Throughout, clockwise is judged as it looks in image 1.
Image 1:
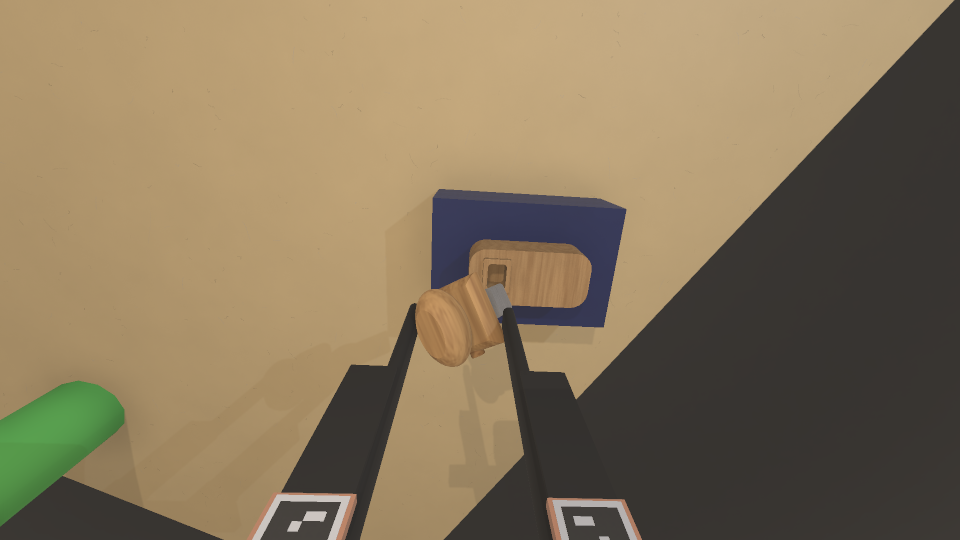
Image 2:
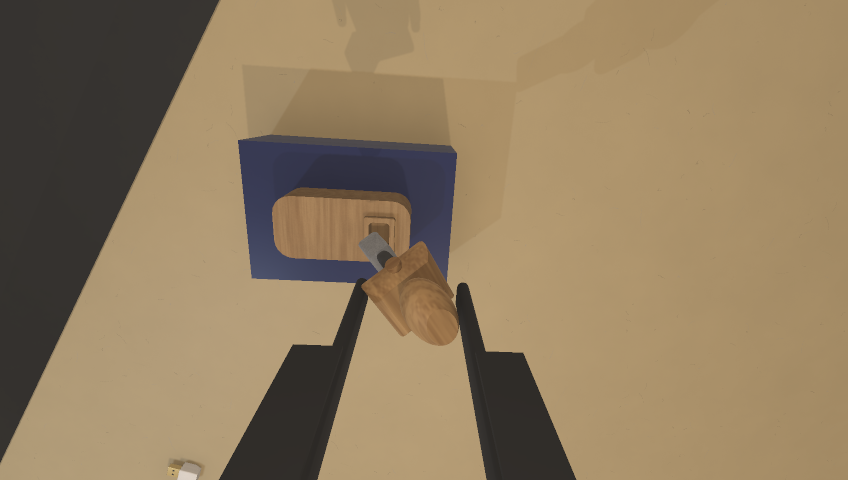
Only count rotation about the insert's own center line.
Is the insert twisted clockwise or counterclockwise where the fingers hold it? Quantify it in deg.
30° counterclockwise
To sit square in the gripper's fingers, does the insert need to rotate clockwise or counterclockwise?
Clockwise
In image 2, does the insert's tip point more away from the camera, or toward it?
Away
